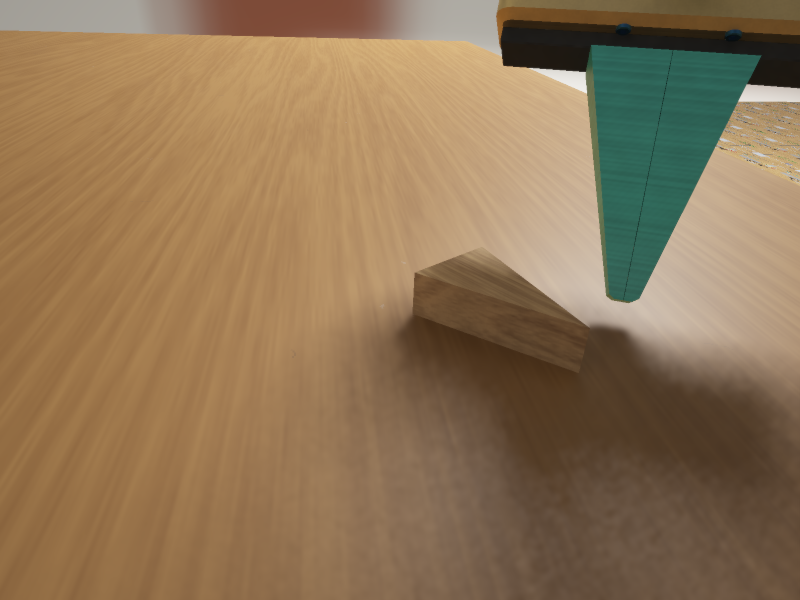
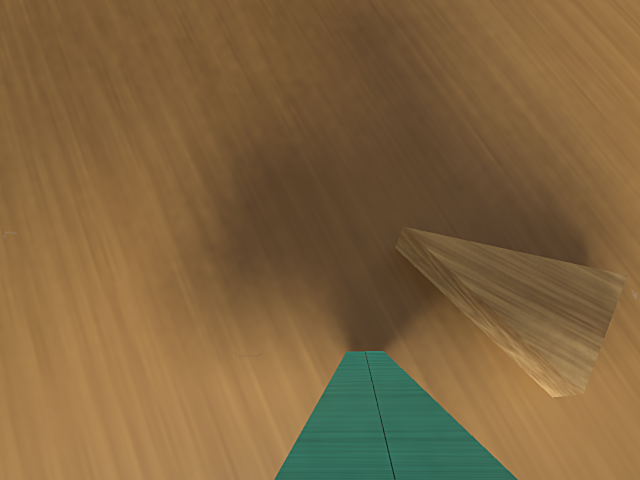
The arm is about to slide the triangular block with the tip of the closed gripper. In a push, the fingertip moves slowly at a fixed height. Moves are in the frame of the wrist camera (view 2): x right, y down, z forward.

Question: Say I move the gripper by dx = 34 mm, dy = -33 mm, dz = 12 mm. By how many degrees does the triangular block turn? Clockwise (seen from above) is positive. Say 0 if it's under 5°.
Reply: 40

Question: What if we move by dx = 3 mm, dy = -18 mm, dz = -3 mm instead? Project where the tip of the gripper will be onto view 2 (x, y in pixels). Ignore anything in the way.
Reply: (376, 296)
